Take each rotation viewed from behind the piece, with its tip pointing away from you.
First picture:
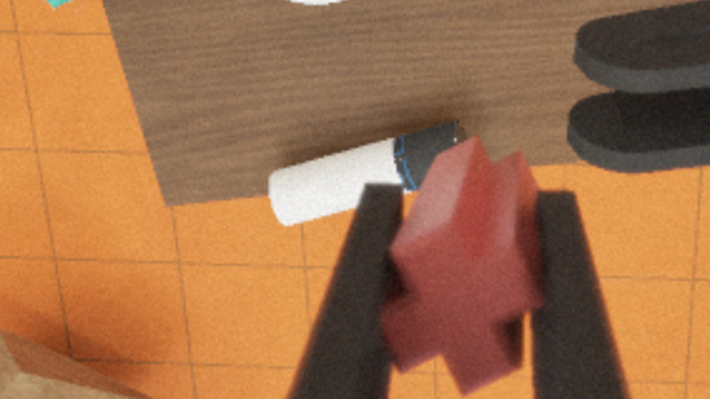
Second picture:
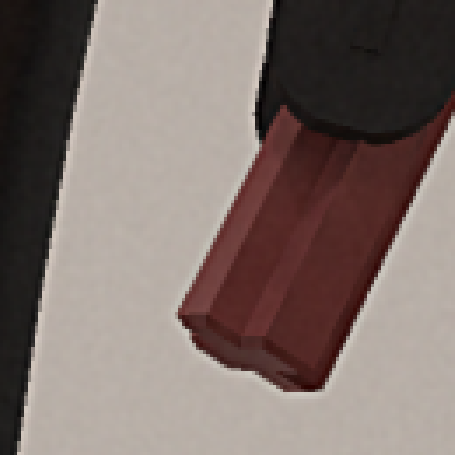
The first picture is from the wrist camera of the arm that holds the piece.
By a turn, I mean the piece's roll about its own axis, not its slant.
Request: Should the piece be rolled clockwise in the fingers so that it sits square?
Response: Yes
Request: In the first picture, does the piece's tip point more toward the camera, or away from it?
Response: Away
